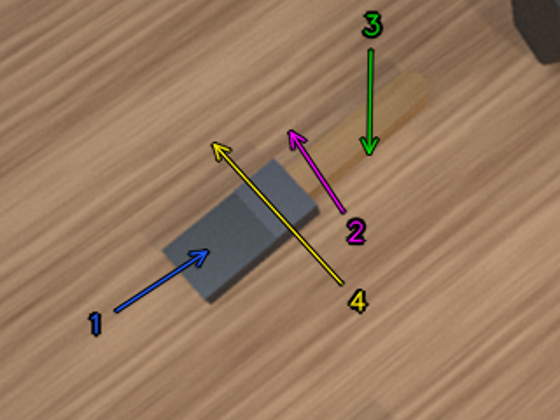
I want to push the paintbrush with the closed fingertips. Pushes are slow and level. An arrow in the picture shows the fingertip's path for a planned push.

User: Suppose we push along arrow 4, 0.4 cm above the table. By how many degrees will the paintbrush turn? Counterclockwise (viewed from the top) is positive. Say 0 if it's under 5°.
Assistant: -46
